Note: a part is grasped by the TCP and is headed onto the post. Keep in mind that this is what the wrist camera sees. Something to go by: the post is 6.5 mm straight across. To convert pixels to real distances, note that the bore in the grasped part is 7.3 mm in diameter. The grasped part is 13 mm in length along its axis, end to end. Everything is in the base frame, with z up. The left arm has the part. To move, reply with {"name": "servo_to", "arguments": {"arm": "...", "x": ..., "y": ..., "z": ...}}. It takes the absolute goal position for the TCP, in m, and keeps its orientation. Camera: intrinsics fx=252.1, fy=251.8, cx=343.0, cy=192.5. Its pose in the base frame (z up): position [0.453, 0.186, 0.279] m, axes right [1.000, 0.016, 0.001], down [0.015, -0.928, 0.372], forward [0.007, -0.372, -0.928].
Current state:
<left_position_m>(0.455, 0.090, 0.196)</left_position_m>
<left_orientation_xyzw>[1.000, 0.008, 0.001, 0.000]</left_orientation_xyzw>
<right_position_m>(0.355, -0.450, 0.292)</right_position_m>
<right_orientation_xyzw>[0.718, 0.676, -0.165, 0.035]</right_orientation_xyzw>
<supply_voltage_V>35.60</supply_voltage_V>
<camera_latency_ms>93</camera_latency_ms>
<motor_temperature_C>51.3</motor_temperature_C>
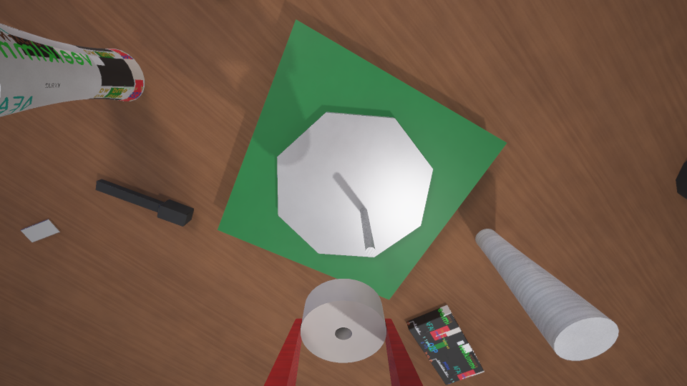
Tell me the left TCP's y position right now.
0.090 m
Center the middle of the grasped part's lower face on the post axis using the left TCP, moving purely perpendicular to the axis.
{"name": "servo_to", "arguments": {"arm": "left", "x": 0.473, "y": 0.089, "z": 0.196}}
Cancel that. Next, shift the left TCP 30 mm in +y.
{"name": "servo_to", "arguments": {"arm": "left", "x": 0.455, "y": 0.120, "z": 0.196}}
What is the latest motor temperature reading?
51.3 C
